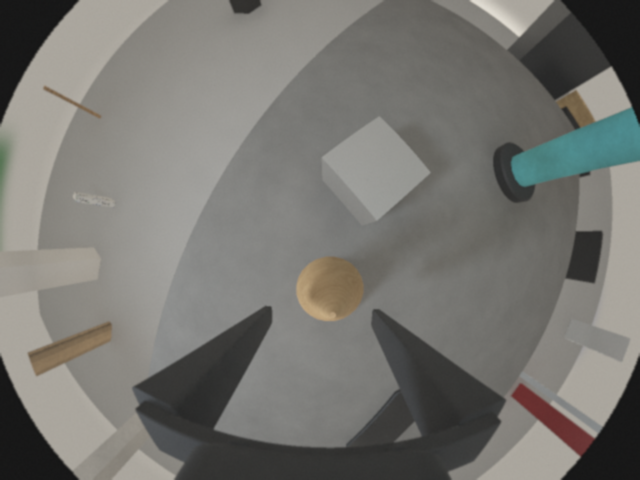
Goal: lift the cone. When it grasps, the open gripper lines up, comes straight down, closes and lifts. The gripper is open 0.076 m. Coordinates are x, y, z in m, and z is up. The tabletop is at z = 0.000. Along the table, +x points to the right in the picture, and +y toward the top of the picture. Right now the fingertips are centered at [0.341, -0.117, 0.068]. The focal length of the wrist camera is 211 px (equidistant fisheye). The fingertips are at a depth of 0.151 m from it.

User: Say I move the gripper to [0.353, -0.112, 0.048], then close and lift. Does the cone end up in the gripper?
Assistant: Yes
